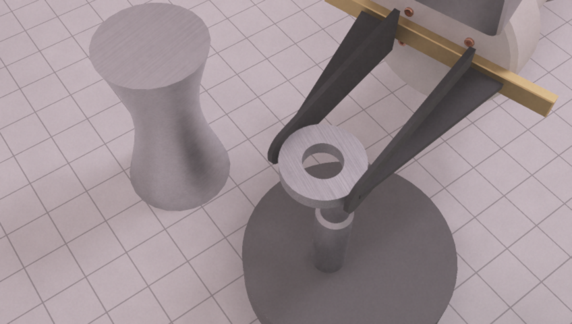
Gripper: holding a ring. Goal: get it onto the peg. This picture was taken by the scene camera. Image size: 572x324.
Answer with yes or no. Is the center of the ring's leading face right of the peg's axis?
no

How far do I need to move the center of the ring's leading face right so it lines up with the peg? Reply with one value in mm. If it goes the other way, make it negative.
7.8

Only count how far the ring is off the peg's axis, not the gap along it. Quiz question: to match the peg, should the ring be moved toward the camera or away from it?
Toward it

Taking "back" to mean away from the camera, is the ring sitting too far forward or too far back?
too far back

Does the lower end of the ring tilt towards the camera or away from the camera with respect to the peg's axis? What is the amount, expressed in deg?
away, 3°
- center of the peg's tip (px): (335, 210)
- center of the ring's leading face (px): (322, 170)
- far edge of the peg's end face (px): (336, 197)
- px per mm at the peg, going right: 2.3
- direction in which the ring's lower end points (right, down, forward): [0.00, 0.53, 0.85]
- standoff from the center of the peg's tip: 10.8 mm
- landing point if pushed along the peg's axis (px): (320, 183)
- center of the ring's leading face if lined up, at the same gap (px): (336, 197)
